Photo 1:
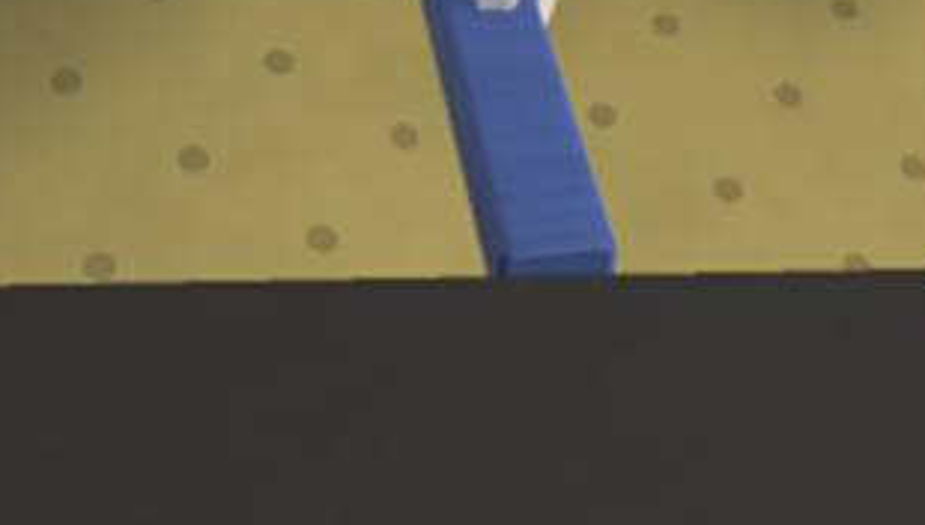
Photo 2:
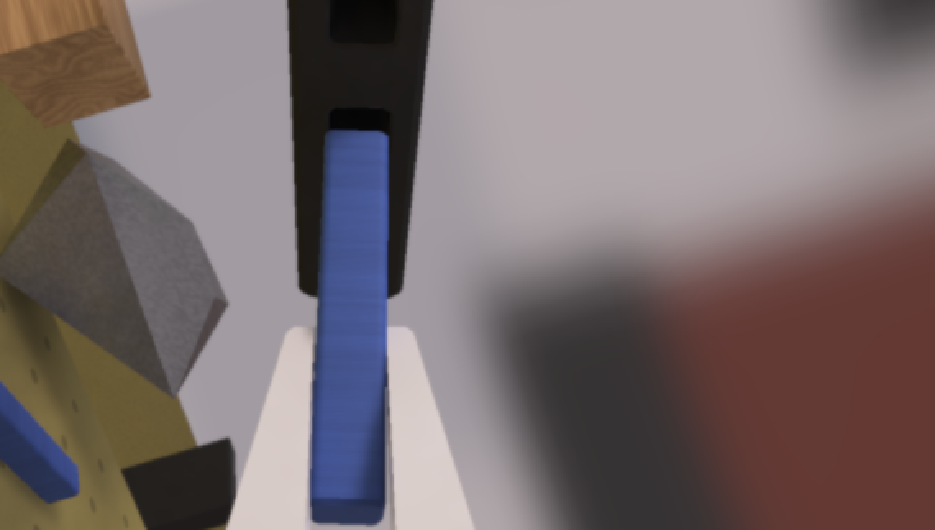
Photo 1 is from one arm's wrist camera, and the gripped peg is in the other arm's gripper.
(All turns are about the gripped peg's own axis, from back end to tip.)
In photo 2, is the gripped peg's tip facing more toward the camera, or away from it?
away
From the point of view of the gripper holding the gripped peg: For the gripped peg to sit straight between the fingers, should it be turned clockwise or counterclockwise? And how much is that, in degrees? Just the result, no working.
counterclockwise, 2 degrees
